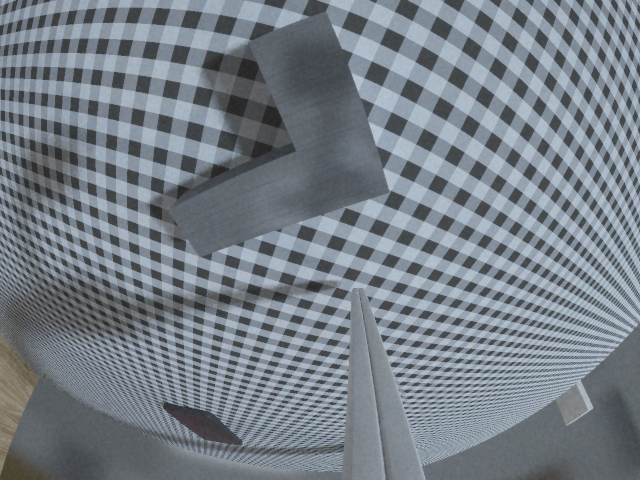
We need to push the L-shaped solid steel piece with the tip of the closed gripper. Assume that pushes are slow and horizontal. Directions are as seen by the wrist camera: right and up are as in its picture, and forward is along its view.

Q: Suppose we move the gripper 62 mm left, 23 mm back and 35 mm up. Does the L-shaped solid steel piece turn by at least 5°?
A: Yes
